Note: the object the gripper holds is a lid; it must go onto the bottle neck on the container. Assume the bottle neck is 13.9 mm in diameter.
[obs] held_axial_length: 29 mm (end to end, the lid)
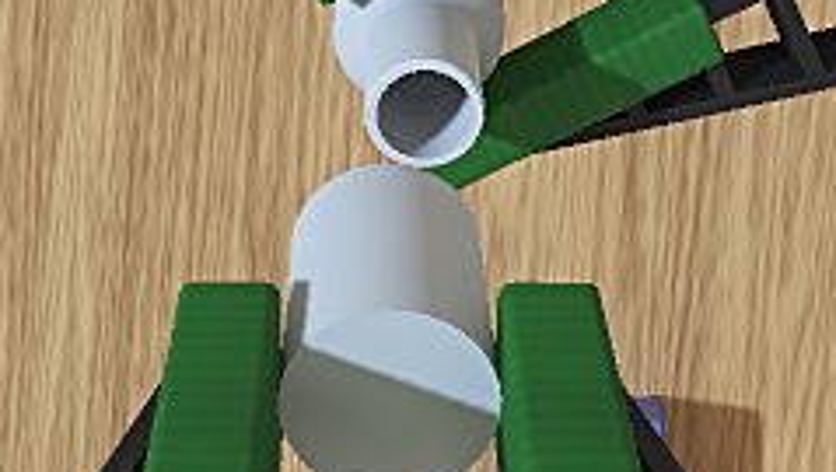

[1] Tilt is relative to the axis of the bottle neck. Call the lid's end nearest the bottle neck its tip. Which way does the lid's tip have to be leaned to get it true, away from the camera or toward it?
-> Toward
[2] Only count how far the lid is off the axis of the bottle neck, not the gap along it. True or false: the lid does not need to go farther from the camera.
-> True
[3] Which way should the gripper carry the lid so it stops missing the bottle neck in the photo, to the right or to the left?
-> It should carry it to the right.
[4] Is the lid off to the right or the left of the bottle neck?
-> It's off to the left.
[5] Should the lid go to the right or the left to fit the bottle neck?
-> It should go to the right.
